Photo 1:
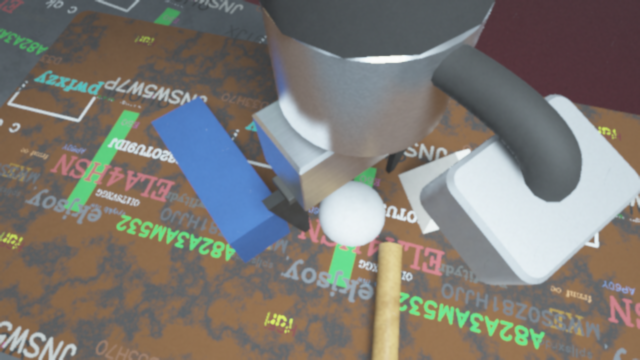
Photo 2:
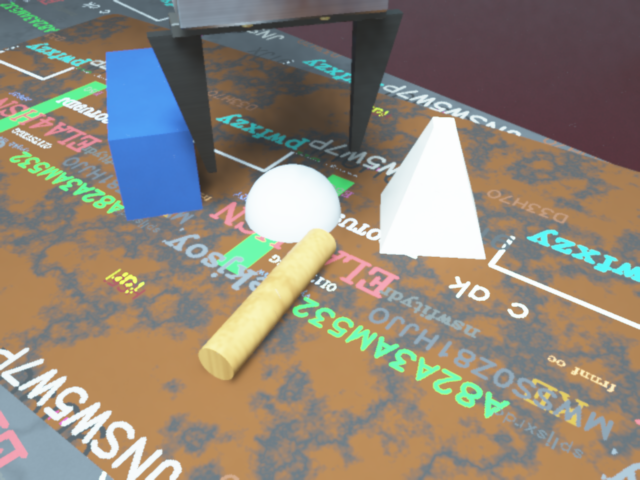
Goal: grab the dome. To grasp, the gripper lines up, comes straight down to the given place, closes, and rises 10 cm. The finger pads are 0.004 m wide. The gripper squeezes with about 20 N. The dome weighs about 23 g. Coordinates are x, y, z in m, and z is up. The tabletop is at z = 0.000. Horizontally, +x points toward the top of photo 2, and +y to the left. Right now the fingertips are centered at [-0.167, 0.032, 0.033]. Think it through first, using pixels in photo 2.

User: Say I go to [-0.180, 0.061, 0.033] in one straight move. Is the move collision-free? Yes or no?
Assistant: Path of the gripper's tip: [284, 160] to [226, 174]
Height above the table: 0.033 m to 0.033 m
Nothing is in the way.
Answer: Yes
